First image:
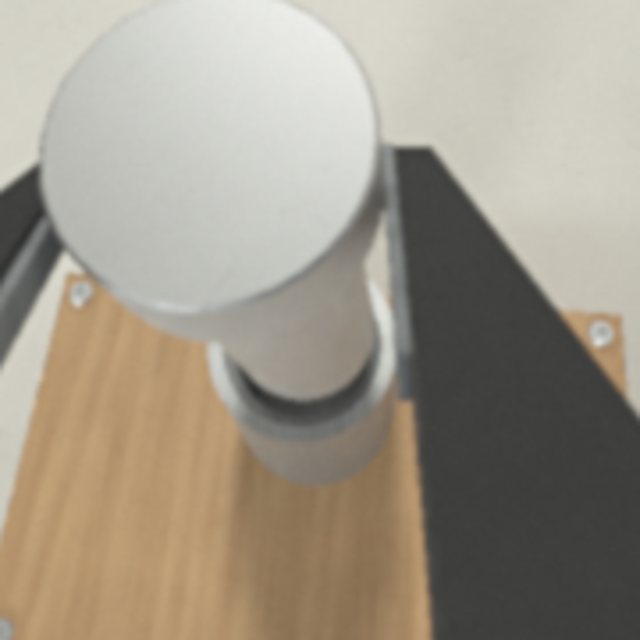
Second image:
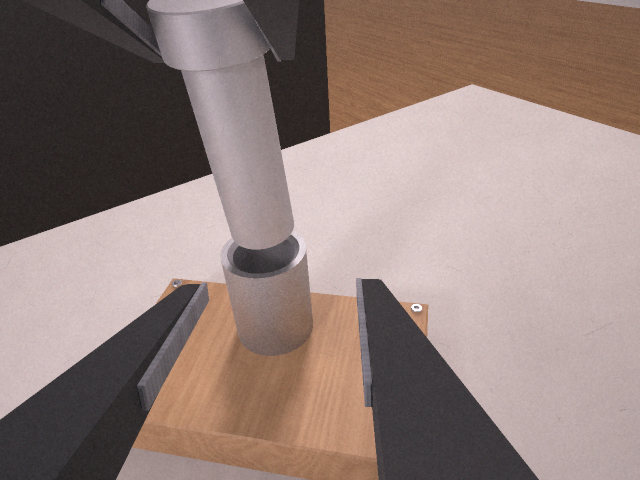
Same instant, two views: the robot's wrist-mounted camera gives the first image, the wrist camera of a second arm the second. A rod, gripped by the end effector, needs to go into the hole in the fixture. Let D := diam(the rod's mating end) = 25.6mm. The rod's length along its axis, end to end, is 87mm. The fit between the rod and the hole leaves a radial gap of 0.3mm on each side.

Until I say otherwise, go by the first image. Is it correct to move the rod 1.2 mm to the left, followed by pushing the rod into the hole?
Not yet. Tilt the rod's top 3 deg to the right and 5 deg further from the camera, pivoting on its tip. Then make that move, and guide it straight in.
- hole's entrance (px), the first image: [301, 342]
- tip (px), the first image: [304, 324]
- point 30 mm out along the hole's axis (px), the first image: [288, 288]
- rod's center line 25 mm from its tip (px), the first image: [286, 290]
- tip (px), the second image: [262, 227]
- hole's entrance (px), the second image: [263, 250]
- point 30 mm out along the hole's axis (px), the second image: [253, 187]
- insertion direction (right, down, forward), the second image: [0.05, 0.81, 0.59]
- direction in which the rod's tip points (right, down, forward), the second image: [0.10, 0.75, 0.66]
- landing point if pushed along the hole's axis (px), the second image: [266, 250]
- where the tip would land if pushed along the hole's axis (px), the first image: [308, 342]

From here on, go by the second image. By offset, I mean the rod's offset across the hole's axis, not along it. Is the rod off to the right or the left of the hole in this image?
The right

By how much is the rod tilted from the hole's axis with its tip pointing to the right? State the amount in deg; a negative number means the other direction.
4

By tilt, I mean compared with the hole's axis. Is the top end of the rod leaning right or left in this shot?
Left.
